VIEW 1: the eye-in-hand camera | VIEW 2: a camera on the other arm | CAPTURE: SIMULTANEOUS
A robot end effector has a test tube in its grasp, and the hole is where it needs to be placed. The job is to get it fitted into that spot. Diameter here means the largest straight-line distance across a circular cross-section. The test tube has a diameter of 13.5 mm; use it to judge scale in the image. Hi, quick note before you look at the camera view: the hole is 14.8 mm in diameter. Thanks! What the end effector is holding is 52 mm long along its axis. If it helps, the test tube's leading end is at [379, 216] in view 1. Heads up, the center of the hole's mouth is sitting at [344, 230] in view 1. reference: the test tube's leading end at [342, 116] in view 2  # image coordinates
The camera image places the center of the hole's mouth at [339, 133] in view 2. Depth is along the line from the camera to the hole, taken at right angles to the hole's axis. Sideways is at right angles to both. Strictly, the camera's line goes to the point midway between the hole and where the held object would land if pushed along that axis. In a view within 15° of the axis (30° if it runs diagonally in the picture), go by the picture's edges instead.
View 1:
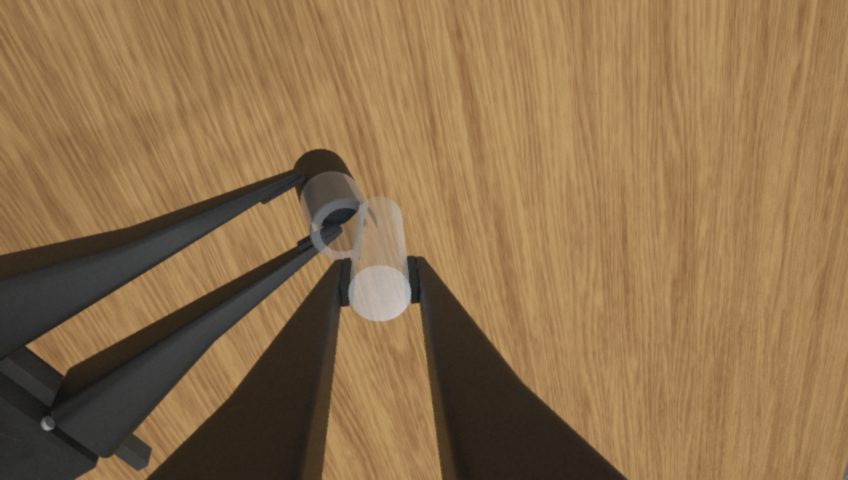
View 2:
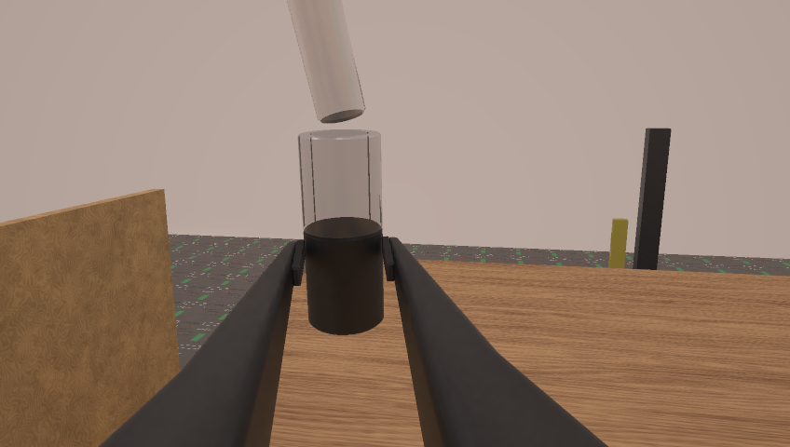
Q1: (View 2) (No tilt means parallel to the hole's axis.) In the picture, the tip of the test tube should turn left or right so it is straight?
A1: left
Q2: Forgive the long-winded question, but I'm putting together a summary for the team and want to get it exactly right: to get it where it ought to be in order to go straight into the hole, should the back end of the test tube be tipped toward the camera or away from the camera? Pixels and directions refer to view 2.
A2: Away
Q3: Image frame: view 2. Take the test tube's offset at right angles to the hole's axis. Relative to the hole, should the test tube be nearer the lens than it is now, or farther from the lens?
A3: Nearer
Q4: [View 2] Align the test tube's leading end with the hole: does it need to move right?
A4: no
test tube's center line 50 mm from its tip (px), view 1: [379, 288]
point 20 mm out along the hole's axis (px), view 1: [357, 260]
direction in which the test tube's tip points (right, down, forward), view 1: [-0.07, -0.36, 0.93]
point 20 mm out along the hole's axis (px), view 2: [336, 50]
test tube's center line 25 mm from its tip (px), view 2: [319, 20]
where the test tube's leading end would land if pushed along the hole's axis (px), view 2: [342, 128]
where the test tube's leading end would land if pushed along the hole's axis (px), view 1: [376, 212]
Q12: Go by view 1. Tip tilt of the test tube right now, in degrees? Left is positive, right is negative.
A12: -10°
